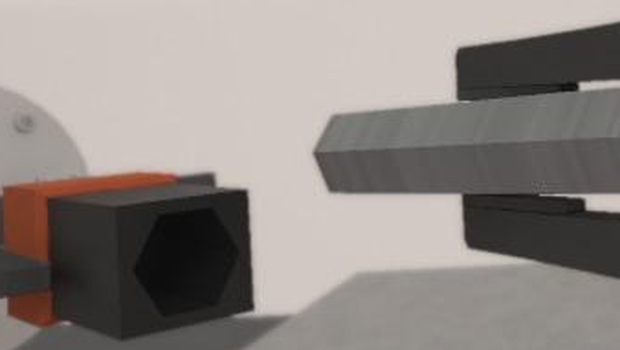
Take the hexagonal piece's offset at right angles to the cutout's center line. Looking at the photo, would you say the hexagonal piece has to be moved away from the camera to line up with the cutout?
No
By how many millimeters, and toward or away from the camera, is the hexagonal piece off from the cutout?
23 mm away from the camera.
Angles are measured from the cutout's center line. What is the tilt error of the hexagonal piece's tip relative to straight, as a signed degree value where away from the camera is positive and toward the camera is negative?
-2°
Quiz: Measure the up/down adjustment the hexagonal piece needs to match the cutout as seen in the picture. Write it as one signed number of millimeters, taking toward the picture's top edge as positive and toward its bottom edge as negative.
-17 mm
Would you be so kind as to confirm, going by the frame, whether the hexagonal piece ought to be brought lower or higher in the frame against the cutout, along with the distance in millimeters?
Lower, 17 mm
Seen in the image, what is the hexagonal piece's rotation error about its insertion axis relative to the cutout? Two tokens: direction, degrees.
clockwise 8
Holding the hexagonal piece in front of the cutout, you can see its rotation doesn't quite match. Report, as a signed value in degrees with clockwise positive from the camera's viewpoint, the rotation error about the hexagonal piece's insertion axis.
+8 degrees
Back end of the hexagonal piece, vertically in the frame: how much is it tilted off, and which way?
2°, up
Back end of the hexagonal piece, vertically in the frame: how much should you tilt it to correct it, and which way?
2°, down
